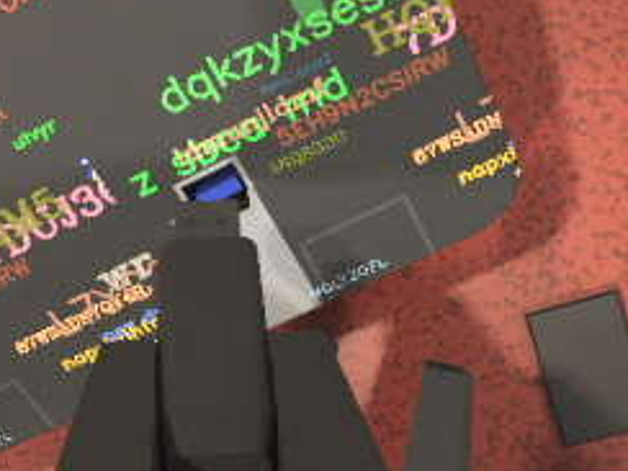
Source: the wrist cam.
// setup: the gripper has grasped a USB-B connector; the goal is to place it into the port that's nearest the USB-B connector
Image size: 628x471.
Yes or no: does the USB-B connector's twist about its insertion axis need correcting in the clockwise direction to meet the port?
No

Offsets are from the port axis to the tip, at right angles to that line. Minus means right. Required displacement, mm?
-1.9 mm

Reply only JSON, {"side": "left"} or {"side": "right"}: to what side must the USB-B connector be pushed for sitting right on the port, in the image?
{"side": "right"}

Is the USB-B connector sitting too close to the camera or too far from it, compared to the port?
Too close

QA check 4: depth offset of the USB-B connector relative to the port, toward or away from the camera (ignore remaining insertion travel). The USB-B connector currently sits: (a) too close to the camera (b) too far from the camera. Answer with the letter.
a

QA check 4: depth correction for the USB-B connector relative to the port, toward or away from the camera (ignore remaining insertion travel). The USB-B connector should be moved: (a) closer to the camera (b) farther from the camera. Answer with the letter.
b
